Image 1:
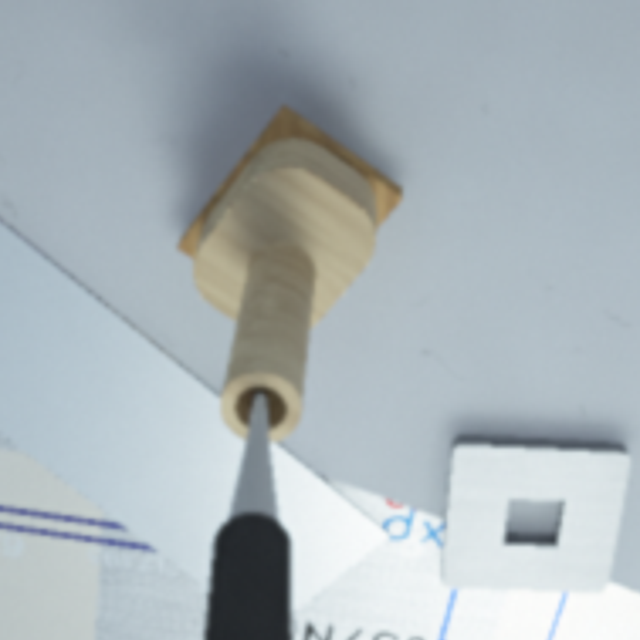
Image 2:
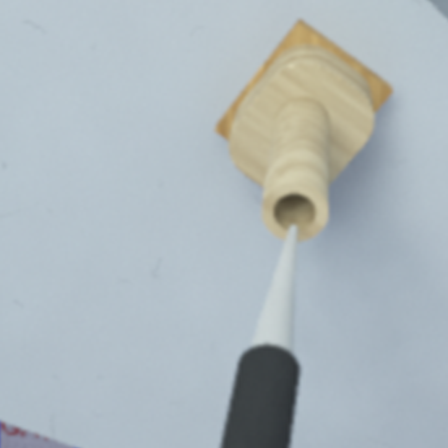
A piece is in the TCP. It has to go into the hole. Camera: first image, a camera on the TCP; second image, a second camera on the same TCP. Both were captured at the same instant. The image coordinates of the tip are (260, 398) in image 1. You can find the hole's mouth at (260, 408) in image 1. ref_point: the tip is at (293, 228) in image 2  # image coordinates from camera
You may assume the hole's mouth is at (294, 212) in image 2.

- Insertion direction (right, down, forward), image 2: [0.03, -0.59, 0.80]
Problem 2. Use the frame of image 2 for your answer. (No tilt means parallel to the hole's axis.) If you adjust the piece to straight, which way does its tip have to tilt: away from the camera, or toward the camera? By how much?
Away from the camera, 5 degrees
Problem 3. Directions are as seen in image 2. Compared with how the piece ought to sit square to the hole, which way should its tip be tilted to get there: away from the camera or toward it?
Away from the camera
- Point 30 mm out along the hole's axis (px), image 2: (289, 281)
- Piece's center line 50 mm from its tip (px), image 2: (267, 377)
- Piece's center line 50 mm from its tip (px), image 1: (252, 556)
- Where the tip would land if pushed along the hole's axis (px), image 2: (294, 225)
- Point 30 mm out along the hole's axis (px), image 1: (245, 508)
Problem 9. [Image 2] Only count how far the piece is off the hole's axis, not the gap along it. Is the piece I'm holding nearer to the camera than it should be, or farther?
It's farther than it should be.
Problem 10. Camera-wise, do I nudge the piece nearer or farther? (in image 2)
nearer
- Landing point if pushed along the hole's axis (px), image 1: (261, 393)
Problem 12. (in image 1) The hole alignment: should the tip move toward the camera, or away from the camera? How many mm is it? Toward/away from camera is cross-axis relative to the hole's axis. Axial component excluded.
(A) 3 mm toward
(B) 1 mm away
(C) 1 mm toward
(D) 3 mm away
D
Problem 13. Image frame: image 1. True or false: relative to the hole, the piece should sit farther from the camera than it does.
True
